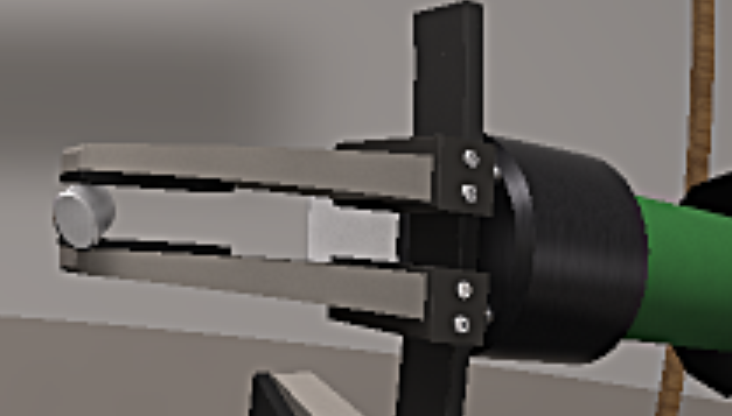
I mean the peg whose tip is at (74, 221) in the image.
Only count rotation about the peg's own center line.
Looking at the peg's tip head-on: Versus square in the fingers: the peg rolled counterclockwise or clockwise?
counterclockwise

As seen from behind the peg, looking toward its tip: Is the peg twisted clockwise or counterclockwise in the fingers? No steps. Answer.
clockwise

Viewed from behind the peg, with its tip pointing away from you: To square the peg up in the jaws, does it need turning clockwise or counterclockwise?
counterclockwise

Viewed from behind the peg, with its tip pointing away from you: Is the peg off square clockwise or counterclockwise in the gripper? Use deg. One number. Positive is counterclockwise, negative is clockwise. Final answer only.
-26
